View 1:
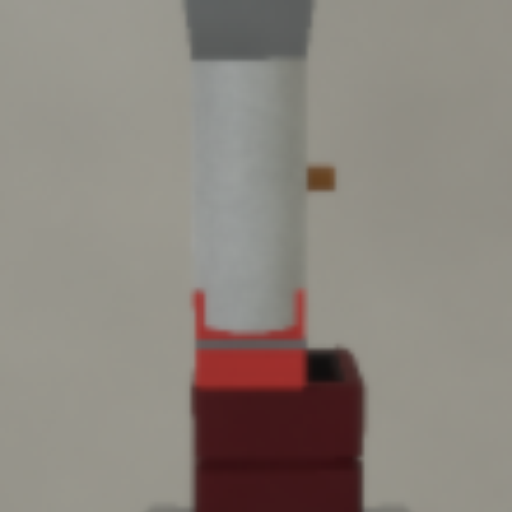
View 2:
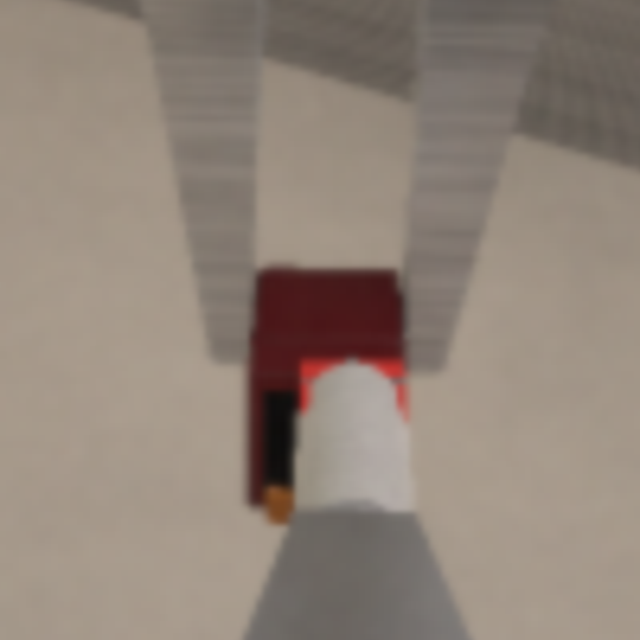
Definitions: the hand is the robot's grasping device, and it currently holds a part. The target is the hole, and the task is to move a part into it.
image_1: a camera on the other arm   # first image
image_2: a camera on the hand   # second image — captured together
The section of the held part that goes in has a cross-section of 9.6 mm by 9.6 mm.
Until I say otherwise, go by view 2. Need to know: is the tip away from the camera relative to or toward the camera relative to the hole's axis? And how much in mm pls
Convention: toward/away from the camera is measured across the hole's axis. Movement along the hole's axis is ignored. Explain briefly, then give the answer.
View 2: tip at (352, 403), hole at (325, 445)
View 1: tip at (250, 376), hole at (276, 365)
Let g be the gap along the axis, d the offset away from view 2's camera, and s the offset to the right in view 2
s ≈ 2.5 mm
In view 2 it looks -4.0 mm out along the axis: 0.51 g + 0.86 d - 0.01 s = -4.0
In view 1 it looks -1.0 mm out along the axis: 0.97 g + 0.23 d - 0.01 s = -1.0
Solving: g = 0.1 mm, d = -4.7 mm
So: Toward, 4.7 mm

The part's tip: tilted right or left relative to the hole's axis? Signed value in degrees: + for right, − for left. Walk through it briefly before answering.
Tip at (352, 403)
30 mm back along its center line: (353, 588)
If it were straight, that would be at (353, 590)
The difference has a component of 0.6 px right
At about 12.63 px/mm, that's 0.6 / 12.63 = 0.0 mm
Its back end leans asin(0.0 / 30) = 0° that way
So: 0

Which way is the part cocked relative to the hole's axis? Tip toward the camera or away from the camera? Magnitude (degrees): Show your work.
Tip at (352, 403)
30 mm back along its center line: (353, 588)
If it were straight, that would be at (353, 590)
The difference has a component of 1.8 px toward the camera
At about 10.56 px/mm, that's 1.8 / 10.56 = 0.2 mm
Its back end leans asin(0.2 / 30) = 0° that way
So: 0 degrees
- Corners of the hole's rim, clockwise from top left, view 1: (219, 352), (330, 352), (338, 379), (217, 380)
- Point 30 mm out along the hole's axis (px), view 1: (276, 43)
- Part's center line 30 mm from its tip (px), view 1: (248, 41)
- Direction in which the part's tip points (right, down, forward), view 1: [0.00, 0.99, 0.14]
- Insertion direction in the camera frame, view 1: [0.00, 0.99, 0.13]
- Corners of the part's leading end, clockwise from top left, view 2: (304, 360), (401, 362), (398, 446), (303, 444)
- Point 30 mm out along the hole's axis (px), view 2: (320, 637)
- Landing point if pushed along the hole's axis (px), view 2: (352, 402)
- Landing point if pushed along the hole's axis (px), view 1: (250, 378)
